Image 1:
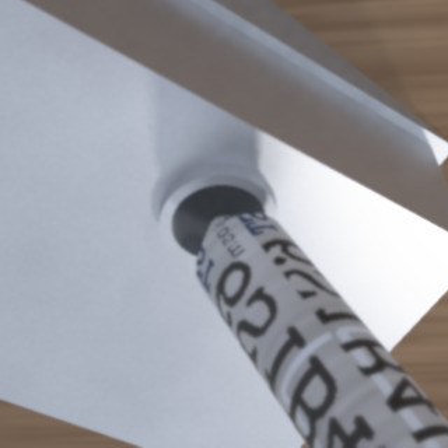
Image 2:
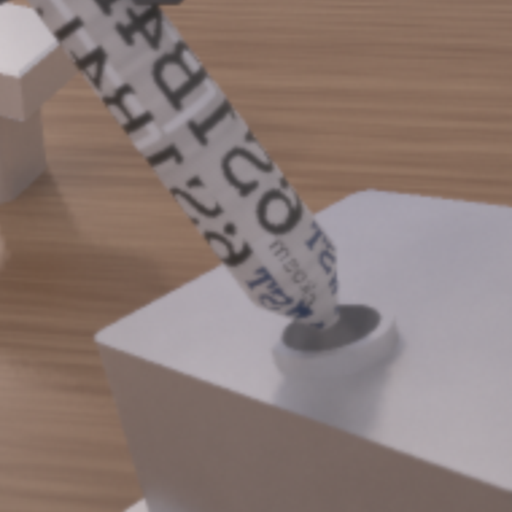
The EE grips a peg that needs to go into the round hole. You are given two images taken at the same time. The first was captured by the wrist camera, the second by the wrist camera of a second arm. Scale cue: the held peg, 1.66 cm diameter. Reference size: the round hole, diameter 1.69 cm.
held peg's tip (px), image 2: (329, 322)
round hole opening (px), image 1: (219, 223)
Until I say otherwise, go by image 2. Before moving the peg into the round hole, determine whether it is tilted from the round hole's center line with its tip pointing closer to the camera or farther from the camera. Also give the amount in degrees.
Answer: closer, 4°
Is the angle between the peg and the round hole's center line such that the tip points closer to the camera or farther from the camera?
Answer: closer
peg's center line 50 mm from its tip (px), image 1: (357, 408)
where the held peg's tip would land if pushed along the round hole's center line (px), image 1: (219, 223)
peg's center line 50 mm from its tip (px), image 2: (150, 80)
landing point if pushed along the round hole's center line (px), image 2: (330, 327)
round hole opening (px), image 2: (330, 327)
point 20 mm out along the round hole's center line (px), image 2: (301, 215)
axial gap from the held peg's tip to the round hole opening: 0.9 mm
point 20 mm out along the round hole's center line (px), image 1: (221, 298)
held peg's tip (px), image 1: (219, 226)
